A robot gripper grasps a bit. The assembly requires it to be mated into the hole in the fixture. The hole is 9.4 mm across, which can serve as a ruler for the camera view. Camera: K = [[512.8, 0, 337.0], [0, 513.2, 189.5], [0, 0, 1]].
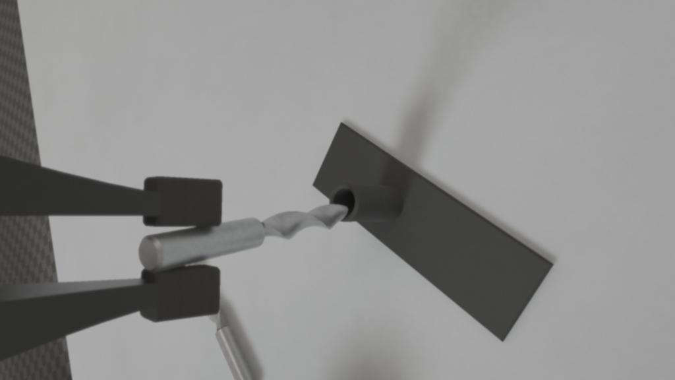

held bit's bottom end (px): (339, 214)
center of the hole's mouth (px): (343, 202)
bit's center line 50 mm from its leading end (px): (227, 238)
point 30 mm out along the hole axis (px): (274, 199)
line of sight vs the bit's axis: 34 degrees
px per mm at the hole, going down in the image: 3.1
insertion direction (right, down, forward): [0.65, 0.04, 0.76]
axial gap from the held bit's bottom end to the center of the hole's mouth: 1.5 mm
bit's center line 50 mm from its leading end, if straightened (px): (210, 214)
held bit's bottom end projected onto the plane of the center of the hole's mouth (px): (342, 214)
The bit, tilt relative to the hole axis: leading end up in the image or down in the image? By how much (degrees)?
up, 7 degrees
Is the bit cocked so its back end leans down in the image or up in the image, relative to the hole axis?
down
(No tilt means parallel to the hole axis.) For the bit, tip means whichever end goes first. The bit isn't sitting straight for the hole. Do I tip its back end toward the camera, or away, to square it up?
Away
